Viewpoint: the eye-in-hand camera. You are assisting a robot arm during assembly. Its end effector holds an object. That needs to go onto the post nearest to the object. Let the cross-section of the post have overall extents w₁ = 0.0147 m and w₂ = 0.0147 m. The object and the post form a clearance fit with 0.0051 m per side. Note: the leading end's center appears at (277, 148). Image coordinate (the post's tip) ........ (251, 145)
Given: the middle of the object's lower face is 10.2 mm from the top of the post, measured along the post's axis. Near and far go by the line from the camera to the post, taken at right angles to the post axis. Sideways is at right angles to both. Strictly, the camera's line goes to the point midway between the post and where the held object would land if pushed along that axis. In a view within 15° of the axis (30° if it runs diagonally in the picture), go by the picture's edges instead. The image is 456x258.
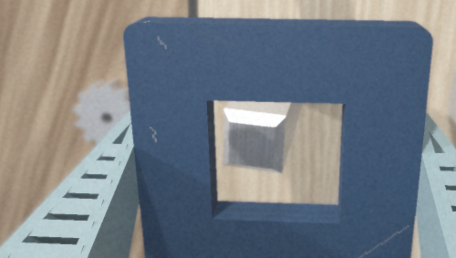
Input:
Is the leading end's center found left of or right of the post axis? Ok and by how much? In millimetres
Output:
right, 5.4 mm

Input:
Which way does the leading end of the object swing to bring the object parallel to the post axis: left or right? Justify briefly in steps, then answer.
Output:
Leading end at (277, 148)
10 mm back along its center line: (273, 178)
If it were straight, that would be at (267, 176)
The difference has a component of 6.6 px right
At about 5.76 px/mm, that's 6.6 / 5.76 = 1.1 mm
Its tail end leans asin(1.1 / 10) = 6° that way, so its leading end points left
So: right

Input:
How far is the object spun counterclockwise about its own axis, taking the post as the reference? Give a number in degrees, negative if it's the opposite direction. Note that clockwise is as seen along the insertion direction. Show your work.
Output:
Across its leading end, its midline runs from (146, 144) to (412, 152)
Matched to the post, that would run from (146, 139) to (411, 158)
So it's rolled about 3° counterclockwise
So: 3

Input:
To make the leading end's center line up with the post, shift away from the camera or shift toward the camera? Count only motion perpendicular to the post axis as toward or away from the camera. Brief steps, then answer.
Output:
Leading end at (277, 148), post at (251, 145)
Gap along the axis ≈ 10.2 mm
Pushed straight on, it lands at (285, 126)
Its miss has a component of 31.5 px toward the camera
Scale that way ≈ 3.97 px/mm
Offset = 31.5 / 3.97 = 7.9 mm
So: away

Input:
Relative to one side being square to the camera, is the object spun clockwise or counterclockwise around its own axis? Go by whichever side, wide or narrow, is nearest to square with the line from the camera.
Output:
counterclockwise

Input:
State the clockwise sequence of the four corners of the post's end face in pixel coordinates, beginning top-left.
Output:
(229, 121), (275, 126), (272, 169), (228, 163)

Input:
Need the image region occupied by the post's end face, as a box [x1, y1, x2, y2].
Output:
[228, 121, 275, 169]
